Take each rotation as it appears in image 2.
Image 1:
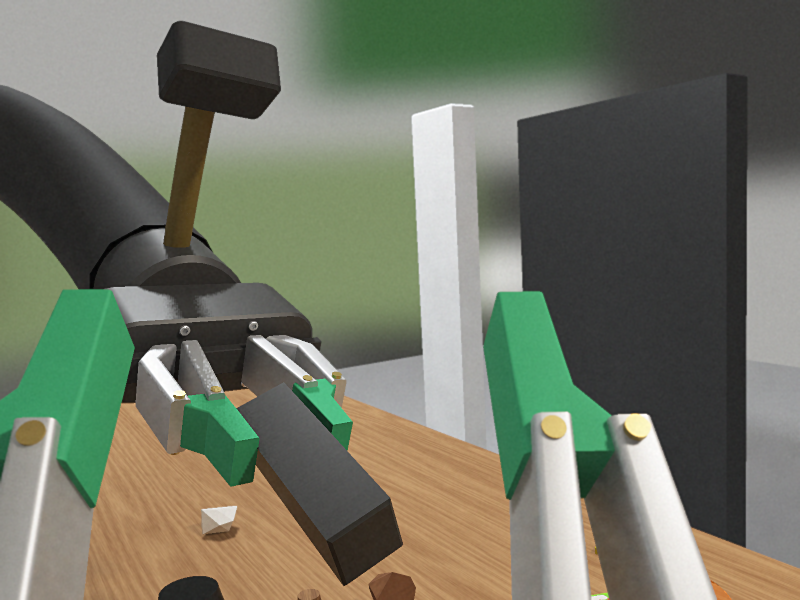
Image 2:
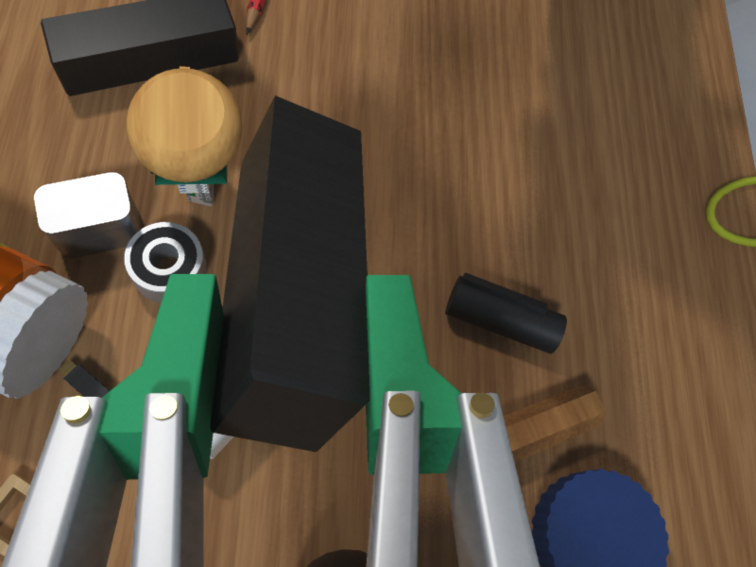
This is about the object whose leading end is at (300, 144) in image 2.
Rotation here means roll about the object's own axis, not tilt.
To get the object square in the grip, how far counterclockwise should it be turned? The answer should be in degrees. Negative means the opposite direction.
25
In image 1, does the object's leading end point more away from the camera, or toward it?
toward
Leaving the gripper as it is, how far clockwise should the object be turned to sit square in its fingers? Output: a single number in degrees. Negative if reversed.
-25
